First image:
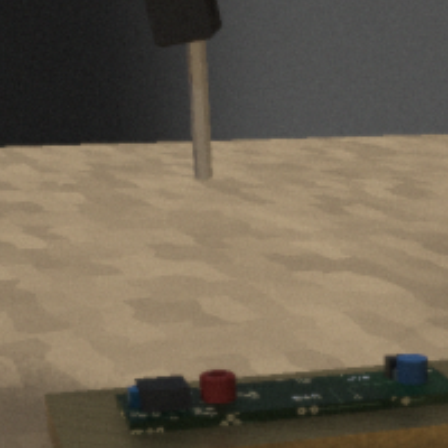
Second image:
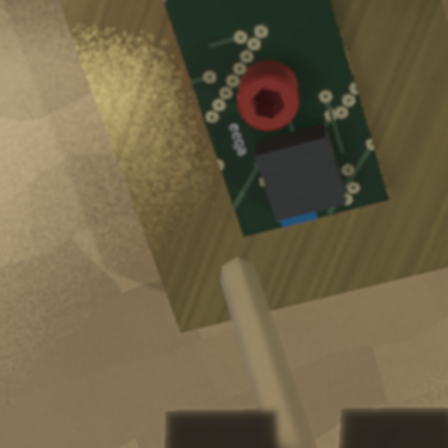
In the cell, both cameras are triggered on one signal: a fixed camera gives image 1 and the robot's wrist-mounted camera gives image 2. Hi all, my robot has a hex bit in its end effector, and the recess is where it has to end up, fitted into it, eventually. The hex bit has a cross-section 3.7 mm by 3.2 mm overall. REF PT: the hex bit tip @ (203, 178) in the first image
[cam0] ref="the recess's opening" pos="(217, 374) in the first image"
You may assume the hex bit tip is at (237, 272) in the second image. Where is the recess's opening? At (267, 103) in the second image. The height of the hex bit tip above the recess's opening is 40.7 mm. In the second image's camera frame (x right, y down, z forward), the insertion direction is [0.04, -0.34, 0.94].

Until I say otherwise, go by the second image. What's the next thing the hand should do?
Tilt the hex bit's rear end 11 degrees to the left, pivoting on its leading end. Twist it 17 degrees anticlockwise, as seen from its rear end. Shift the hex bit 2.6 mm to the right and 1.2 mm toward the viewer. Then slide it straight in.
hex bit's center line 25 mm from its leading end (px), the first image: (196, 51)
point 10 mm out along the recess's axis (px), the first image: (215, 328)
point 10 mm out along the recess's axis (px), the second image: (266, 135)
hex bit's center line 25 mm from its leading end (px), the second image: (285, 424)
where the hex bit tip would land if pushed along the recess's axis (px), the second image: (247, 111)
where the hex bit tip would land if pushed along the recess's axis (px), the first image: (213, 370)
